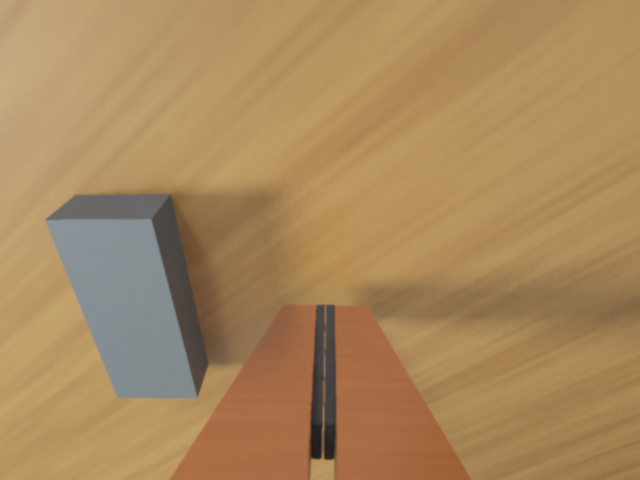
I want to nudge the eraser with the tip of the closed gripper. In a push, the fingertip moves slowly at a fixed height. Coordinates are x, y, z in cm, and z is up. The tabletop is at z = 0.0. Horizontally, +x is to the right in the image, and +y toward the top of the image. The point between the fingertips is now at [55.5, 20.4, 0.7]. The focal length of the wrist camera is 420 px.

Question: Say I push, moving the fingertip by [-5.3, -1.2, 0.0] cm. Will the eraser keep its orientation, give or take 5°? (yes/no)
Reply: no

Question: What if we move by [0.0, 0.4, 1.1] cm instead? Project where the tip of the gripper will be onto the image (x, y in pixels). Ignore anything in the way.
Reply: [324, 340]

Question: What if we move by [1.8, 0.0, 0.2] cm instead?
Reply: [404, 329]

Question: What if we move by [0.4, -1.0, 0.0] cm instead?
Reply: [340, 352]
